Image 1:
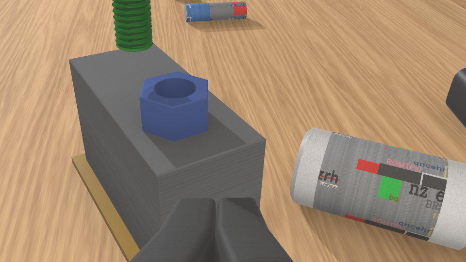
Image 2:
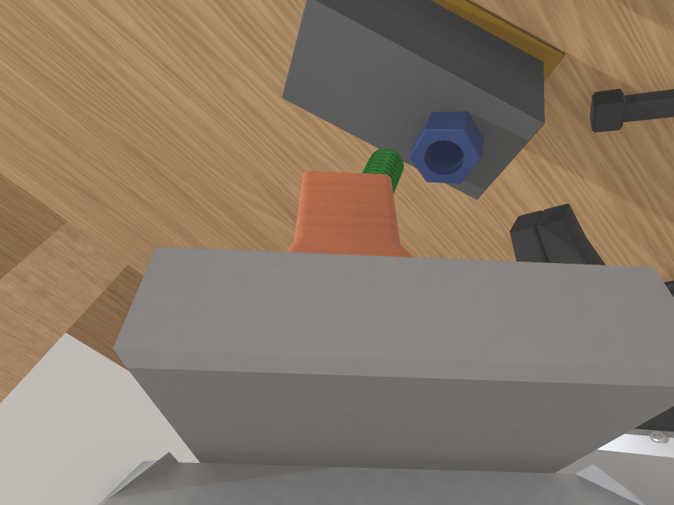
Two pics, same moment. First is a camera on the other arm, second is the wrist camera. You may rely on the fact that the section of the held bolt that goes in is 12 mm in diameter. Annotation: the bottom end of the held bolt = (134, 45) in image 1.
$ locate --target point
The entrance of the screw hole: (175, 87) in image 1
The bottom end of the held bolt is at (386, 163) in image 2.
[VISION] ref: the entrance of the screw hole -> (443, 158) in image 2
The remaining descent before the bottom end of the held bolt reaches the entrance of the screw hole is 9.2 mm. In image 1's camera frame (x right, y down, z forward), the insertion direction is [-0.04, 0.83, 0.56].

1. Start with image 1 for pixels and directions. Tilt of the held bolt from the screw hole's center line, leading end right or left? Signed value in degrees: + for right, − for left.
-1
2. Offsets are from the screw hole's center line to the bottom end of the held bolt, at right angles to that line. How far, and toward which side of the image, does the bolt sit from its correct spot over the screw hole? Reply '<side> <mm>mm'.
left 11.8mm
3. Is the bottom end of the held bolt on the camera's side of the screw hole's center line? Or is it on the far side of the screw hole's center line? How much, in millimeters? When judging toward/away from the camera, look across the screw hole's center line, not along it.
Far side, 12.8 mm
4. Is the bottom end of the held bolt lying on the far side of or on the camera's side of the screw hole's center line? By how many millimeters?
Far side, 12.8 mm
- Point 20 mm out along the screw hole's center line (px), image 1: (172, 26)
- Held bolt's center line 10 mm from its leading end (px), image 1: (132, 14)
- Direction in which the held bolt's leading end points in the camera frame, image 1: [-0.05, 0.84, 0.55]
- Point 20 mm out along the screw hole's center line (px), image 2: (433, 193)
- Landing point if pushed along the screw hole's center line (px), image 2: (393, 148)
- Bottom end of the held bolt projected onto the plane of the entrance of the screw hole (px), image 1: (136, 71)
